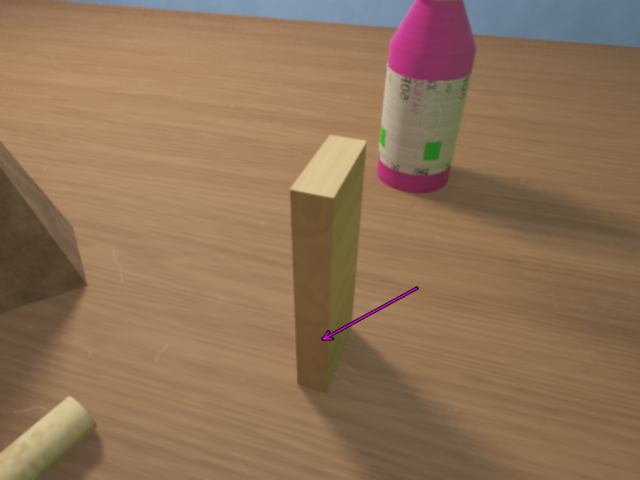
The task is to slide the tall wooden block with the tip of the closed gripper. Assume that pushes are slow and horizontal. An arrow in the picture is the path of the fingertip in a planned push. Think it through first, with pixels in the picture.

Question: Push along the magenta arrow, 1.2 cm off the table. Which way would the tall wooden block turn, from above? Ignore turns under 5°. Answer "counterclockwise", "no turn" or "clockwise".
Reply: Center of mass: (328, 275)
Path: (417, 288) to (323, 338)
The line of the push goes through the center of mass.
The fingertip meets that side 54° from head-on, so it slides along it, and the force ends up right of the center of mass.
That turns it counterclockwise.
Answer: counterclockwise
